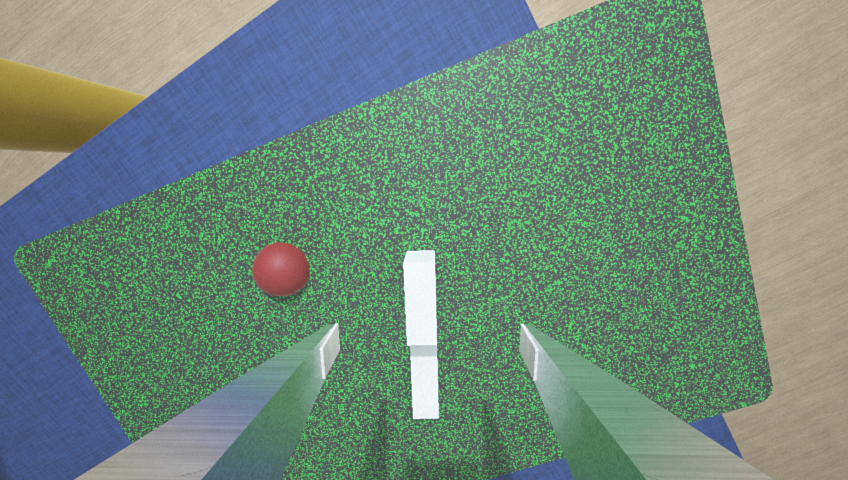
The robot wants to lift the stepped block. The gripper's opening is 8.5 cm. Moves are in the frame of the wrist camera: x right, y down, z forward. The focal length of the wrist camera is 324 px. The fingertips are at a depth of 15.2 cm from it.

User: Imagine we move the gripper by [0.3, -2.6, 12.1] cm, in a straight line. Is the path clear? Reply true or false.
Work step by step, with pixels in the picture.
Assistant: Path of the gripper's tip: [428, 337] to [430, 263]
Height above the table: 14.7 cm to 2.3 cm
Nothing is in the way.
Answer: true

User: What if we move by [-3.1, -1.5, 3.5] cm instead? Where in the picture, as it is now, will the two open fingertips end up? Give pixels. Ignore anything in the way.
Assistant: [302, 293] and [448, 293]

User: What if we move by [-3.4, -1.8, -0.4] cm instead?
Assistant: [263, 300] and [447, 300]

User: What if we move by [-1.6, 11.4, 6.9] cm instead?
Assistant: [342, 473] and [466, 475]

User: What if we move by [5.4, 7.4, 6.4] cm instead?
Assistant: [444, 418] and [572, 419]

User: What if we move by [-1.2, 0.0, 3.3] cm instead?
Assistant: [333, 319] and [481, 319]

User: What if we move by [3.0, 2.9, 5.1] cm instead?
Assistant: [407, 358] and [543, 359]

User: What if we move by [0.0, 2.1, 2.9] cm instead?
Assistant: [352, 358] and [504, 359]

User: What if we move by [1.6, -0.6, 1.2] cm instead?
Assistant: [376, 317] and [544, 317]
